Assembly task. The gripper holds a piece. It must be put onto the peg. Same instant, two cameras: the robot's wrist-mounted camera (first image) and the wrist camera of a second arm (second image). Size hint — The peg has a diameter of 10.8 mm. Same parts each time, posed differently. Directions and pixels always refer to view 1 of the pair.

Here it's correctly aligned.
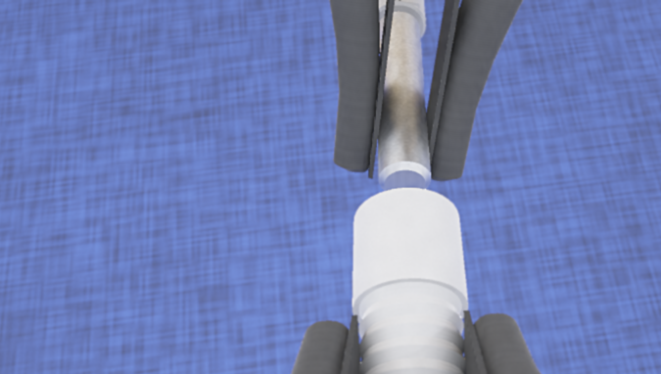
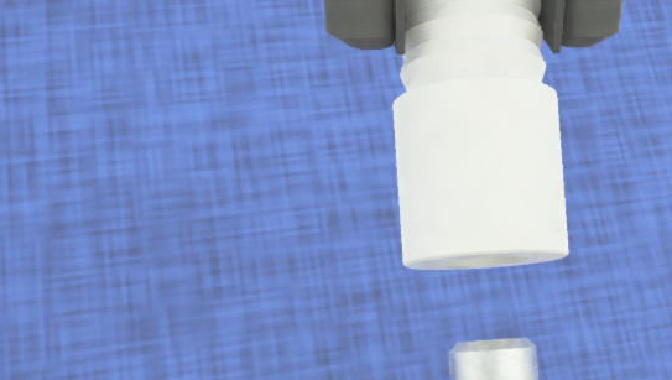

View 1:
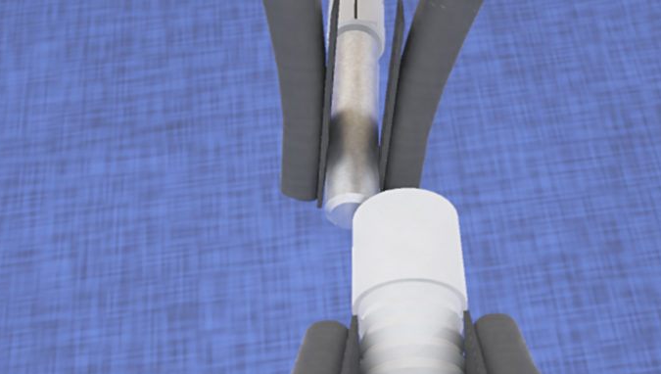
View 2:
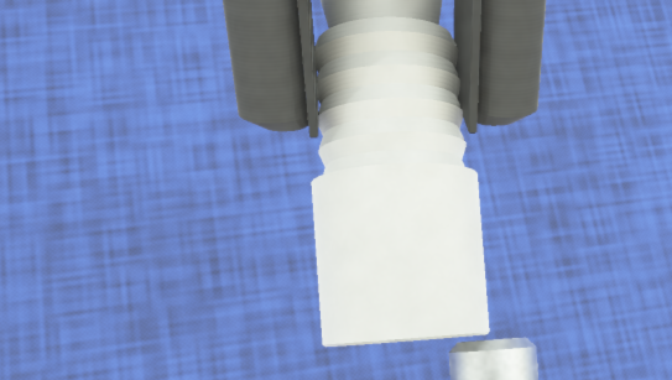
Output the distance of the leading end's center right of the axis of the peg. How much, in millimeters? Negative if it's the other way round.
10.4
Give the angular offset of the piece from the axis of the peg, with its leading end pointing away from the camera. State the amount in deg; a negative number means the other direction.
0
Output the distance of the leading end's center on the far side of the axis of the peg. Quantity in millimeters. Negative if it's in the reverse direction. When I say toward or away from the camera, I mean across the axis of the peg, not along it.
1.2
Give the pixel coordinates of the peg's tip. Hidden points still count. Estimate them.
[352, 215]
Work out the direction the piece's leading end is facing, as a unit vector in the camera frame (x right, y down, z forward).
[-0.04, -0.79, 0.61]

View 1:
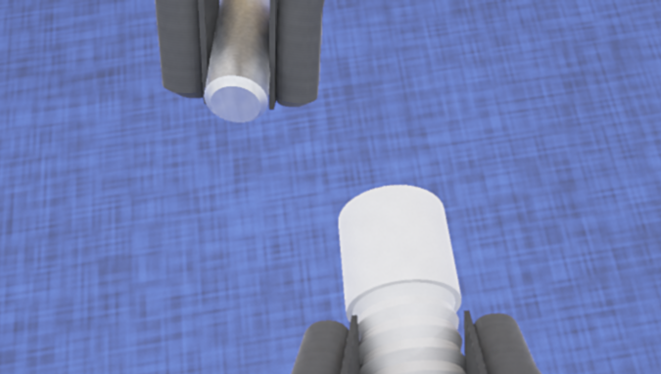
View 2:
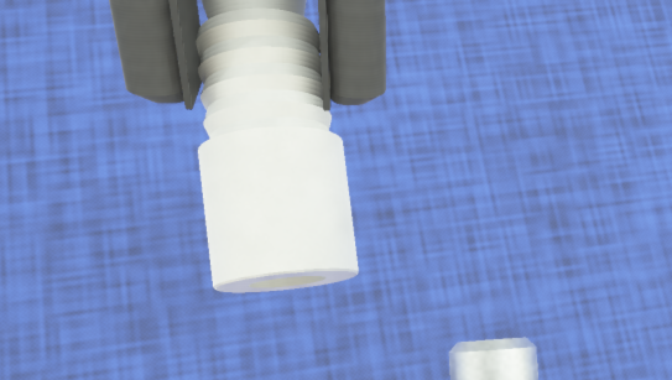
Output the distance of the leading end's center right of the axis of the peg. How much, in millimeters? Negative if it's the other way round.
28.7
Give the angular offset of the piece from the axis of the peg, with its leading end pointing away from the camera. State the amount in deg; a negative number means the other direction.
-2
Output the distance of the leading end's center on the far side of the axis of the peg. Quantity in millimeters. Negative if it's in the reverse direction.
18.0
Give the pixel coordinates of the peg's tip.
[235, 104]
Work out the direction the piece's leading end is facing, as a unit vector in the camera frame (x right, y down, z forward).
[-0.13, -0.82, 0.55]

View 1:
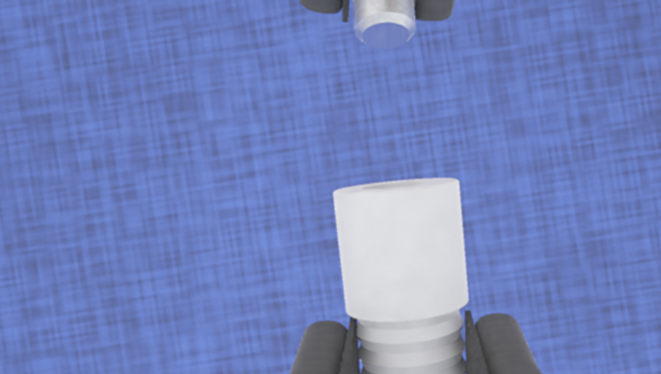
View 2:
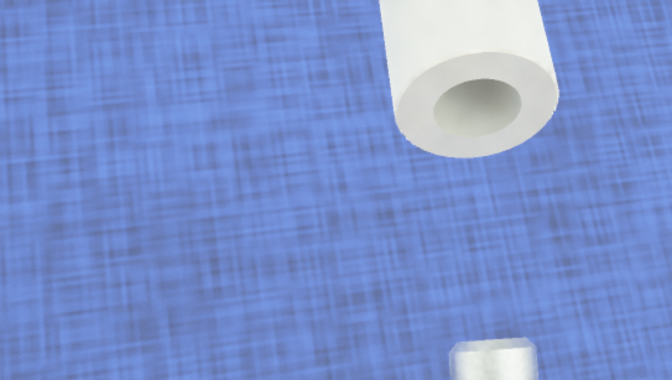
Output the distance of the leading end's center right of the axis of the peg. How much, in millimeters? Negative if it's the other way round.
0.0
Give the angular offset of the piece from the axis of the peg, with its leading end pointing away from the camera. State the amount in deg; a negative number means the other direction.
-24
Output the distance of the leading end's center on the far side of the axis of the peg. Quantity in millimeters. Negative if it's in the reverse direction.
-1.5
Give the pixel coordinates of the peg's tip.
[385, 36]
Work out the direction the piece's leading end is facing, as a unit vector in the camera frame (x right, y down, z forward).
[-0.09, -0.98, -0.15]

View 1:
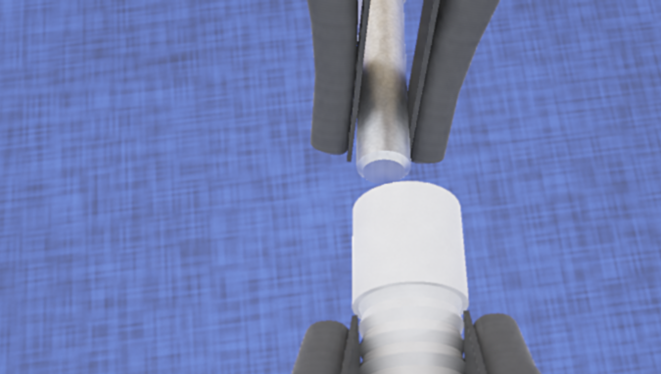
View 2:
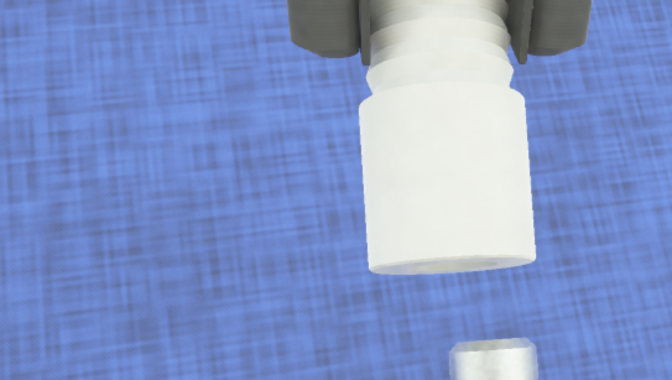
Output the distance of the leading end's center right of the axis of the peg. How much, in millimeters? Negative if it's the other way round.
4.2
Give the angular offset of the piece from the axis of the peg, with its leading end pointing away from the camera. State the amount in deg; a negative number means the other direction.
0
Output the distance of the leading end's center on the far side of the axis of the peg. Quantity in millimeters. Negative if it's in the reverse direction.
0.0
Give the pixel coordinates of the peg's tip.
[383, 172]
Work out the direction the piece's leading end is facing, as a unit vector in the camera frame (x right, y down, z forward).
[-0.04, -0.86, 0.50]
